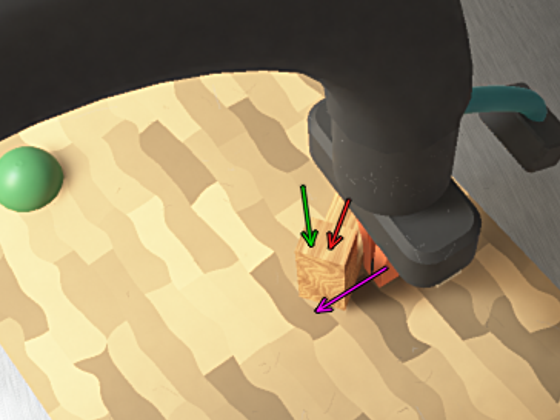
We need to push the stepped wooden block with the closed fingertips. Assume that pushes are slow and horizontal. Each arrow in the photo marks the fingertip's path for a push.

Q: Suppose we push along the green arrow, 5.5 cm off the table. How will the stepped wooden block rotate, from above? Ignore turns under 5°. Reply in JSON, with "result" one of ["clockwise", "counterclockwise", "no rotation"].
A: {"result": "counterclockwise"}

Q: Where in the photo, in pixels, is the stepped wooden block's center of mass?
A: [335, 251]

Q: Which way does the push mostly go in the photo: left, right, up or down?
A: down
